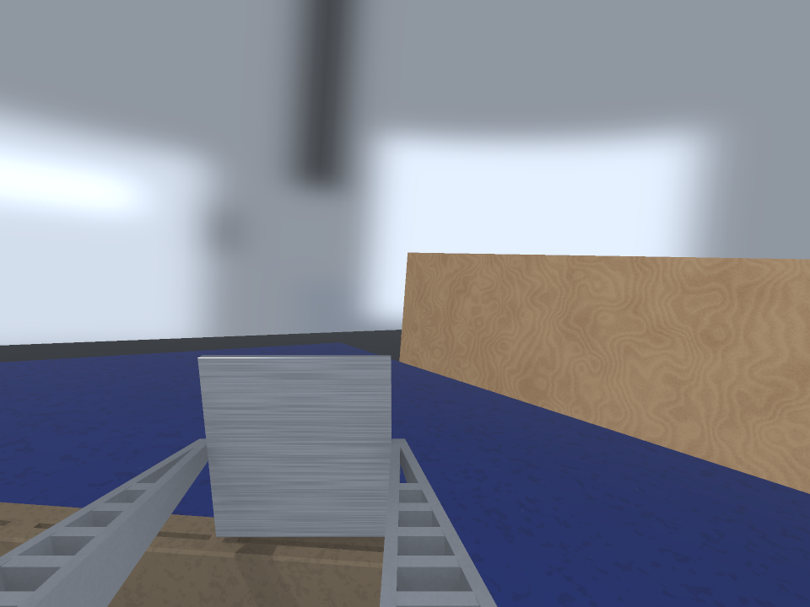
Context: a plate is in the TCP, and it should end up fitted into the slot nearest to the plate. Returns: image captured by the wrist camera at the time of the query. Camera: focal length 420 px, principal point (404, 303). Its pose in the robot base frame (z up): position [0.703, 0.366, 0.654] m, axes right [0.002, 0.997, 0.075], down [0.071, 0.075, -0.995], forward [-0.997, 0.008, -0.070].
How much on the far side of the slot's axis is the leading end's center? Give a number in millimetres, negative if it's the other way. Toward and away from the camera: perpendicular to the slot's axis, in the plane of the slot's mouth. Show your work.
Leading end at (304, 534), slot at (324, 545)
Gap along the axis ≈ 4.4 mm
Pushed straight in, it lands at (304, 547)
Its miss has a component of 1.3 px toward the camera
Scale that way ≈ 1.98 px/mm
Offset = 1.3 / 1.98 = 0.7 mm
=> -0.7
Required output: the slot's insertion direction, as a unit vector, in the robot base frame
[0.00, 0.00, -1.00]
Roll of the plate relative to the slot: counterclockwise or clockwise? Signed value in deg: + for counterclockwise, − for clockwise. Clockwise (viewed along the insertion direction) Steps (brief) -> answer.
Across its leading end, its midline runs from (218, 534) to (391, 534)
Matched to the slot, that would run from (218, 534) to (391, 534)
So it's rolled about 0°
=> 0
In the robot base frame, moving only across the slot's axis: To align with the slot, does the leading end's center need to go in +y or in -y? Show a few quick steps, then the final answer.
Move right ≈ 6.6 mm, along [-0.17, 0.99, 0.00]
Move away from the camera ≈ 0.6 mm, along [-0.99, -0.17, 0.00]
y: 6.6 × 0.99 + 0.6 × -0.17 = 6.4 mm
=> +y
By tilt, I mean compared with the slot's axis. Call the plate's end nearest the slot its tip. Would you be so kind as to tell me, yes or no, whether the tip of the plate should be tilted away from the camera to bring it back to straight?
No
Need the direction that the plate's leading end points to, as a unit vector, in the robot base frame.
[-0.13, 0.07, -0.99]
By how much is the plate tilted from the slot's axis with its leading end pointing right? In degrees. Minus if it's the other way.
5
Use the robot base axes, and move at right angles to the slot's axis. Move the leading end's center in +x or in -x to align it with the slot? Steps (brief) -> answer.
Move right ≈ 6.6 mm, along [-0.17, 0.99, 0.00]
Move away from the camera ≈ 0.6 mm, along [-0.99, -0.17, 0.00]
x: 6.6 × -0.17 + 0.6 × -0.99 = -1.7 mm
=> -x
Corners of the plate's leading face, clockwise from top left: (219, 532), (391, 532), (391, 537), (217, 537)
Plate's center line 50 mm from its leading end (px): (297, 390)
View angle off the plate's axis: 51°
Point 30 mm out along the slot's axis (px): (330, 457)
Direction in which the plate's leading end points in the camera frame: [0.00, 0.98, 0.20]
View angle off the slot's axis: 56°
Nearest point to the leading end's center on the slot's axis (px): (325, 532)
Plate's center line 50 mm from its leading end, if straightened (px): (314, 384)
